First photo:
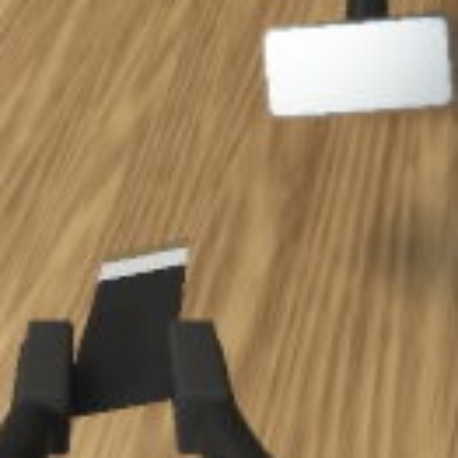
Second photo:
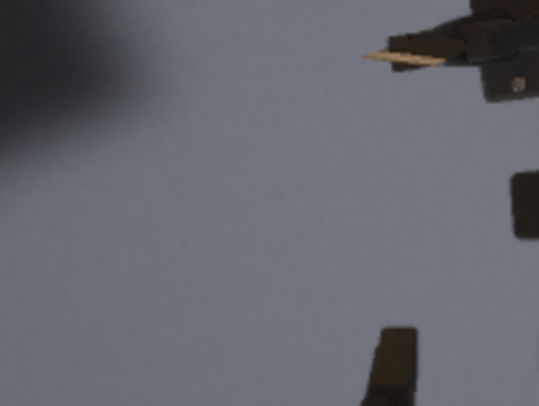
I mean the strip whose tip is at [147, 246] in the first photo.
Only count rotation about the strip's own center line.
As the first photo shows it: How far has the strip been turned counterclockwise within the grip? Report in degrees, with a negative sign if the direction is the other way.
15.7
